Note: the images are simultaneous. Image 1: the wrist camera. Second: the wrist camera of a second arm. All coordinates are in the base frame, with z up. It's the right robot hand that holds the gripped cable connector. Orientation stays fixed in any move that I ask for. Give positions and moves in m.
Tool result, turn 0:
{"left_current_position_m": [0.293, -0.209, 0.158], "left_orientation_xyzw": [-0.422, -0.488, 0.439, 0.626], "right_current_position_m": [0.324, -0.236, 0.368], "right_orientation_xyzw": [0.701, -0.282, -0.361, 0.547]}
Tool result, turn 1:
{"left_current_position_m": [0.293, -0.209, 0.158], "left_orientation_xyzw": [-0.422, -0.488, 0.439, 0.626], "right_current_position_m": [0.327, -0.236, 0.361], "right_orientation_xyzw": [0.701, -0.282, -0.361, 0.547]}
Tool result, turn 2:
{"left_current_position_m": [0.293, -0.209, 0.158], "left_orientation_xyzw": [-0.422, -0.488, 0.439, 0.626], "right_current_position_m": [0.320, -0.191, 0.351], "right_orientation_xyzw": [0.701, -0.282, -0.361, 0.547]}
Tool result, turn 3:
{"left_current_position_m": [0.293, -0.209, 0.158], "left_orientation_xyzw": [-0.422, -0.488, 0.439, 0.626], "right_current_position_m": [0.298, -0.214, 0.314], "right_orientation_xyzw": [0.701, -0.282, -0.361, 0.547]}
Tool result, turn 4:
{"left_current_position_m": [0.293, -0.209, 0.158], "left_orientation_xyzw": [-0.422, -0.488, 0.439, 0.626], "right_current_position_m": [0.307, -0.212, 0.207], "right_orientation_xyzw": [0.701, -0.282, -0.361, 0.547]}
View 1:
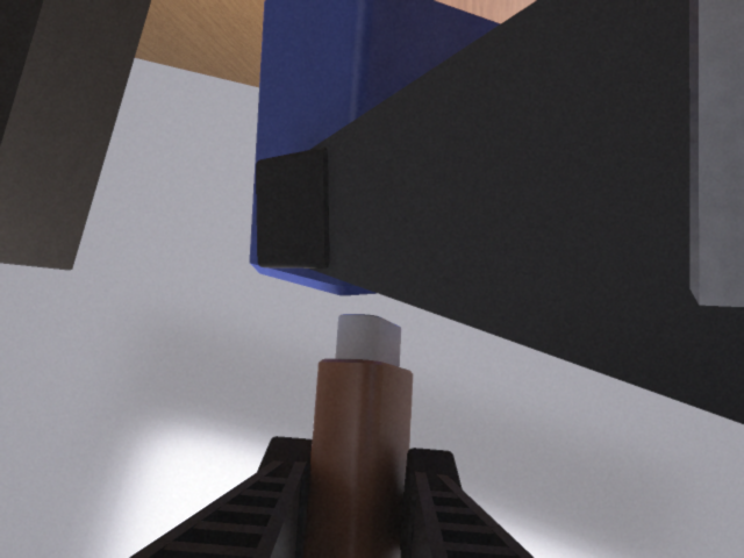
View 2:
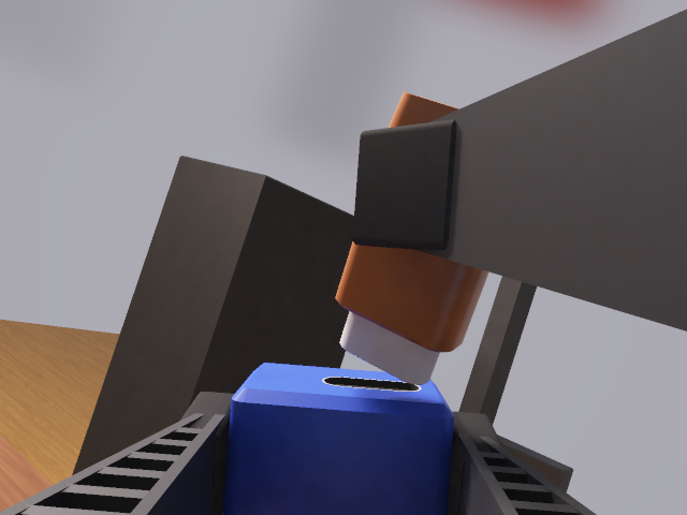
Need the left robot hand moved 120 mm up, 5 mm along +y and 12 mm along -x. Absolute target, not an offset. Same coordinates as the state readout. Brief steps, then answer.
Now at [0.293, -0.209, 0.158]
Move by [-0.012, 0.005, 0.120]
x: 0.293 - 0.012 = 0.281
y: -0.209 + 0.005 = -0.204
z: 0.158 + 0.120 = 0.278
Answer: [0.281, -0.204, 0.278]
